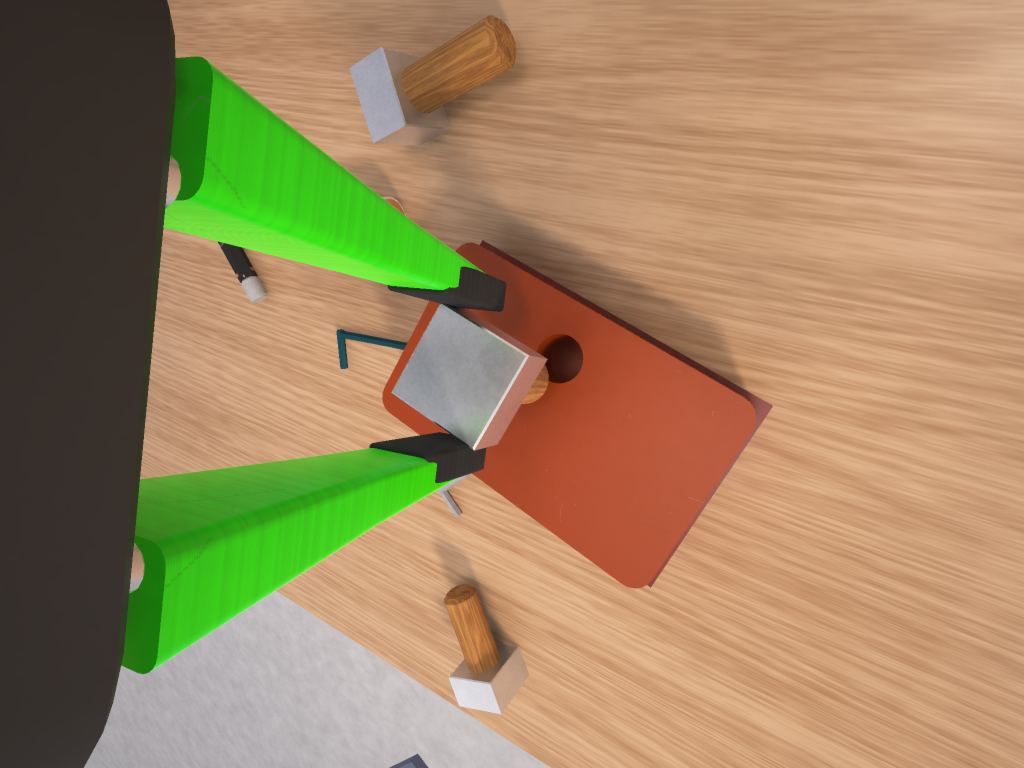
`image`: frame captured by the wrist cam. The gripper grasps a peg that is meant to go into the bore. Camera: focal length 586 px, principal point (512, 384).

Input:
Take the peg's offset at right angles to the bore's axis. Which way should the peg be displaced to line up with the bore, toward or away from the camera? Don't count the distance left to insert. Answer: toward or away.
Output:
toward

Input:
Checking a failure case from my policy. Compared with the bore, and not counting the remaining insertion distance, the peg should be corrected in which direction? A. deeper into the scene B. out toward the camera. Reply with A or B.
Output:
B

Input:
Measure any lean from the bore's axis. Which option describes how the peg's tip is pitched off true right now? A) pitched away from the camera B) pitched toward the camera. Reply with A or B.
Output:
A

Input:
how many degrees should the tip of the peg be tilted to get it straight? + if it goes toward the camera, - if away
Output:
+3°

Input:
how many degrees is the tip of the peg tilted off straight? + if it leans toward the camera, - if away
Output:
-3°

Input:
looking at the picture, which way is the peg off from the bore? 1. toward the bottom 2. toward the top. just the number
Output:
1

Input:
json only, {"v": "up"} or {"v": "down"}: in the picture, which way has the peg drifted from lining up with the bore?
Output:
{"v": "down"}

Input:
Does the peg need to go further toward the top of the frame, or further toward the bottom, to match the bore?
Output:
Further toward the top
